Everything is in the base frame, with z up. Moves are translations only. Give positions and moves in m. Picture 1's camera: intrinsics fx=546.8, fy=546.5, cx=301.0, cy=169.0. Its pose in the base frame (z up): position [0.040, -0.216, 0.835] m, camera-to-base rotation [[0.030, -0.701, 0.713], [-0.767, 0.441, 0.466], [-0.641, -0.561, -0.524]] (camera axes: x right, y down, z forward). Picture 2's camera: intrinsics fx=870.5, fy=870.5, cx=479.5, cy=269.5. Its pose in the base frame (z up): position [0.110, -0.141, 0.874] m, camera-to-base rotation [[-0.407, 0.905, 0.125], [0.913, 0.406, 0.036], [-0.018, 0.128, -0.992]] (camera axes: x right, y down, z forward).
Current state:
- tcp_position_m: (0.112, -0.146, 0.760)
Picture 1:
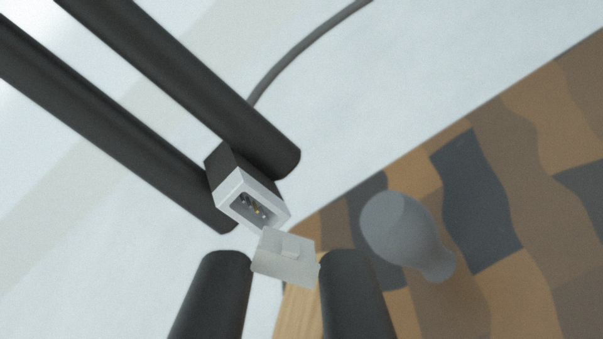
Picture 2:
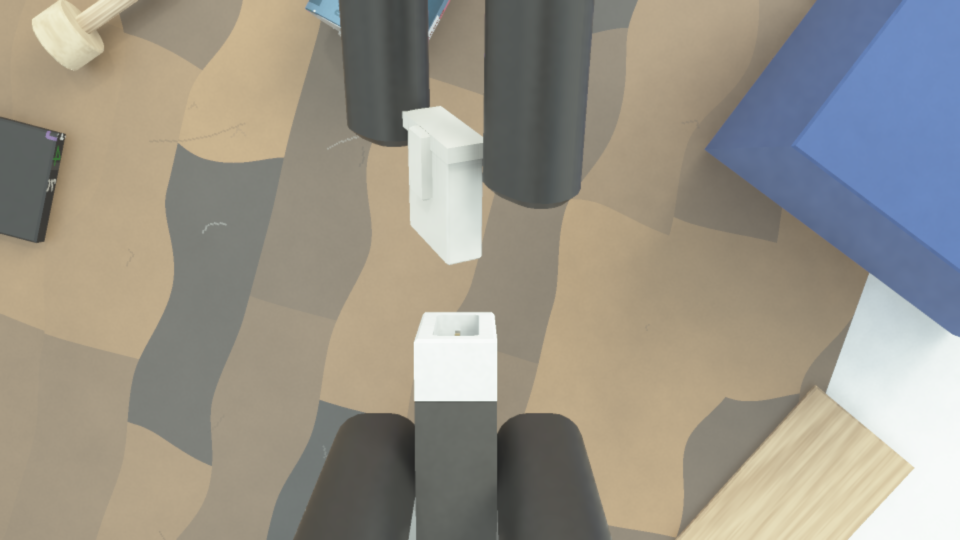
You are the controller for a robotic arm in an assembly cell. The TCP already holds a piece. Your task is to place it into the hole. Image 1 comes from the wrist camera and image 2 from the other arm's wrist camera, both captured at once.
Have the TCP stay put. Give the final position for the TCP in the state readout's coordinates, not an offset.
(0.112, -0.146, 0.760)

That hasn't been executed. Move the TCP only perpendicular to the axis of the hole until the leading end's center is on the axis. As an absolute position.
(0.111, -0.144, 0.766)
